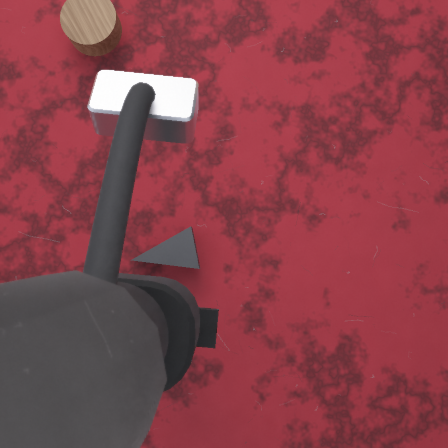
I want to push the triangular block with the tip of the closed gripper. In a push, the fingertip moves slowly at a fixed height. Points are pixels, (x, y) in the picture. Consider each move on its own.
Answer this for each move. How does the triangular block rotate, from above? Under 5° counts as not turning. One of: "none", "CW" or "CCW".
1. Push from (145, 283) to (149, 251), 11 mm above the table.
CW
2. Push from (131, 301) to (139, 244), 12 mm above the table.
CW
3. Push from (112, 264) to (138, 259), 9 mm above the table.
none
